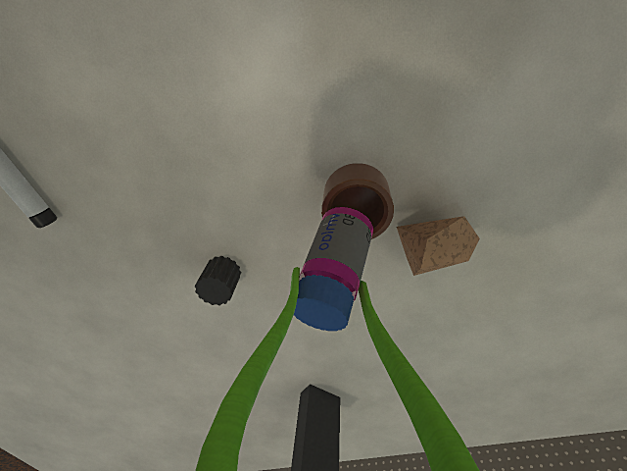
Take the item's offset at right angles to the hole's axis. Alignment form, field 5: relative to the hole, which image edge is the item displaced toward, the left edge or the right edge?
Left edge

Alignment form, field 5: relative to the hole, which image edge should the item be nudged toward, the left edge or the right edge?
Right edge

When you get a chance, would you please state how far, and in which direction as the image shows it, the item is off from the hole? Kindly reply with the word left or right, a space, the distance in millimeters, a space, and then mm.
left 5.2 mm

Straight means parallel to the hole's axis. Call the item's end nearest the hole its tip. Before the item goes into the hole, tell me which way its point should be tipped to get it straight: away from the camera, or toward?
Away

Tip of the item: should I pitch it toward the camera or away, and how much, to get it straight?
Away, 15°

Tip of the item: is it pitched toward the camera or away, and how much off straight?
Toward, 15°

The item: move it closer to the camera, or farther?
Closer

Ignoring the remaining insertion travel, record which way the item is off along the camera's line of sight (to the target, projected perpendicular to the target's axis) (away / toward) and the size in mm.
Away, 3.5 mm

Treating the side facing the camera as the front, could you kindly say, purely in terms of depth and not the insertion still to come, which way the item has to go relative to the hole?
Toward the front

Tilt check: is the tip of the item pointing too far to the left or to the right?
right

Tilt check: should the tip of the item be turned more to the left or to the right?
left
